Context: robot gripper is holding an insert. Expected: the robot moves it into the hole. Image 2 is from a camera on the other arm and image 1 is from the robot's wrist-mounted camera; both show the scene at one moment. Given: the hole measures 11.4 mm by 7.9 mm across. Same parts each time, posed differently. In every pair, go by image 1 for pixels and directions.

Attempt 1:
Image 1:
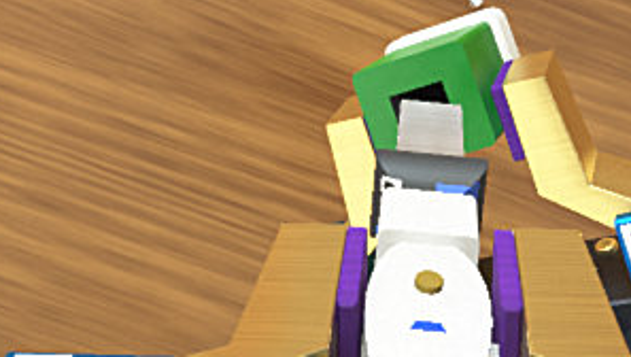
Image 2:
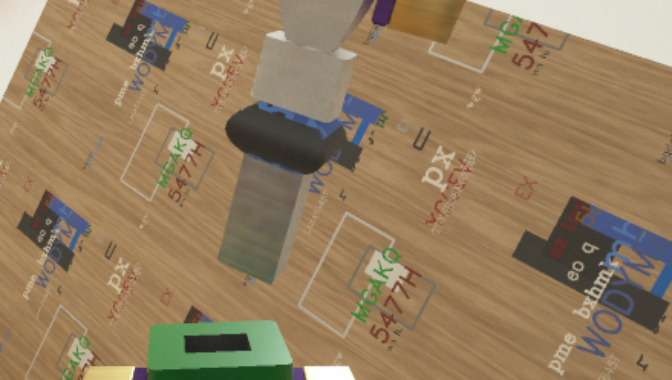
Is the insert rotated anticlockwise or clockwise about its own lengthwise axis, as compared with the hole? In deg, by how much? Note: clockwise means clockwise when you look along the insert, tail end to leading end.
28 deg clockwise

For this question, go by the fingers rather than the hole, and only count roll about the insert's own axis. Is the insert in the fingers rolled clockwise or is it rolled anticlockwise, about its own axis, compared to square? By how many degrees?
5 deg clockwise

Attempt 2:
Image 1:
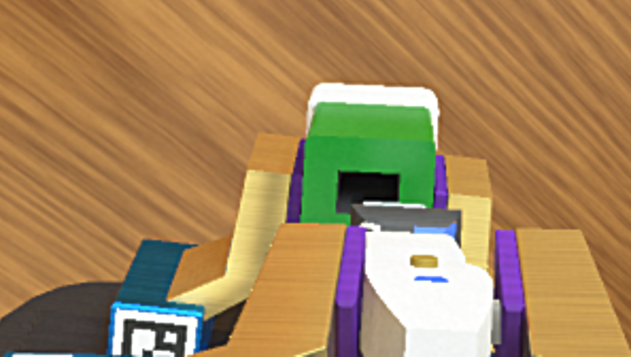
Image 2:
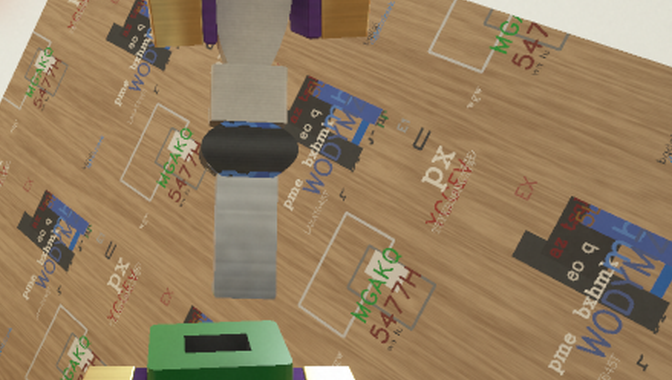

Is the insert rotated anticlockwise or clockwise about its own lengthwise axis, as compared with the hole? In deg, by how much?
1 deg clockwise

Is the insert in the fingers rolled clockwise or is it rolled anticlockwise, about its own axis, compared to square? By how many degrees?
3 deg clockwise

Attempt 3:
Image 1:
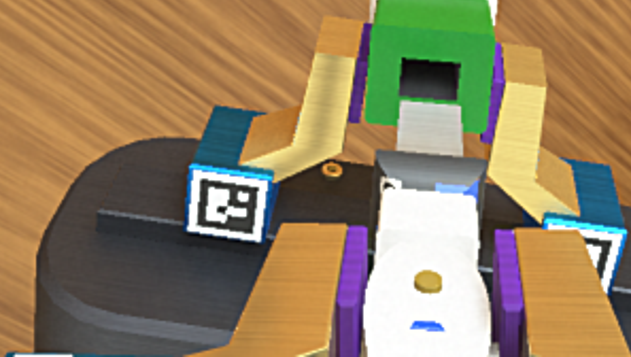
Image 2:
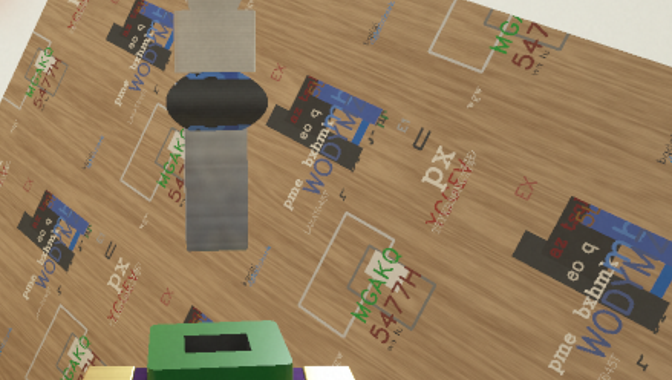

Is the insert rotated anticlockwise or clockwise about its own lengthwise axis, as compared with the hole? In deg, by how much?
0 deg

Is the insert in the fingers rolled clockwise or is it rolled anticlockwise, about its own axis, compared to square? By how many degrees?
4 deg clockwise
